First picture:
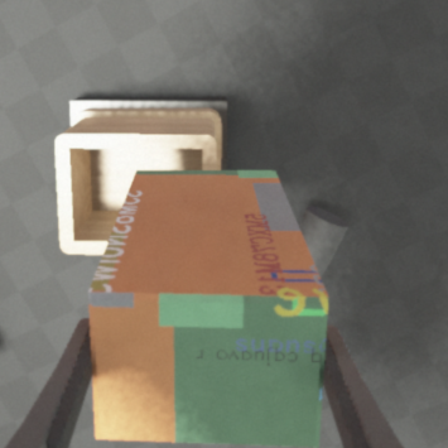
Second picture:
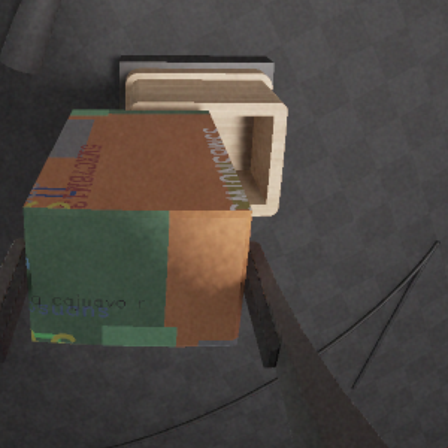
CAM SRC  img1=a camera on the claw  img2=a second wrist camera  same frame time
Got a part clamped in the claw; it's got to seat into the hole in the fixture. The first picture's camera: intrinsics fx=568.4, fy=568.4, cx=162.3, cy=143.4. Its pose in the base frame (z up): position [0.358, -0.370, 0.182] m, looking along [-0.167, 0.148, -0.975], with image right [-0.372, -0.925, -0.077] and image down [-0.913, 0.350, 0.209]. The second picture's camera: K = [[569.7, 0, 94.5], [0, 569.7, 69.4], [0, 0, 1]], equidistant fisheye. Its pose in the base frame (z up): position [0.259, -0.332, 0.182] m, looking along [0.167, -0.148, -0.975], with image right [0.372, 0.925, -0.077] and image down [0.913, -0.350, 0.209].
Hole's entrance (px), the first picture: [136, 196]
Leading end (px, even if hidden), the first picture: [204, 217]
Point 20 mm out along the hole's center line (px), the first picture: [126, 220]
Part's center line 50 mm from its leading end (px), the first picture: [205, 319]
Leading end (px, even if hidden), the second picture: [140, 157]
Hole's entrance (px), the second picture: [207, 162]
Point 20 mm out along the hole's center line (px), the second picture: [216, 191]
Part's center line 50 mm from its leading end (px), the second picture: [137, 242]
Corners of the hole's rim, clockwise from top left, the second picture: [143, 115], [274, 115], [266, 204], [142, 205]
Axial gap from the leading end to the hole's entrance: 5.9 mm
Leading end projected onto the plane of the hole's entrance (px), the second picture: [140, 149]
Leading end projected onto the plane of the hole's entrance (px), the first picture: [205, 209]

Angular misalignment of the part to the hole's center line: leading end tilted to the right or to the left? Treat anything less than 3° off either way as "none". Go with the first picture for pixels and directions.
none

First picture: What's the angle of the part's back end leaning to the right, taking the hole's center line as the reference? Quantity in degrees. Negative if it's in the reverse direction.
1

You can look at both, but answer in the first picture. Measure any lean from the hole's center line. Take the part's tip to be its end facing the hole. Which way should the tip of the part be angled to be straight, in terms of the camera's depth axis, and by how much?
Away from the camera, 2°

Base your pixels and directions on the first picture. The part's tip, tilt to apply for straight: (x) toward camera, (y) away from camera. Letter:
y
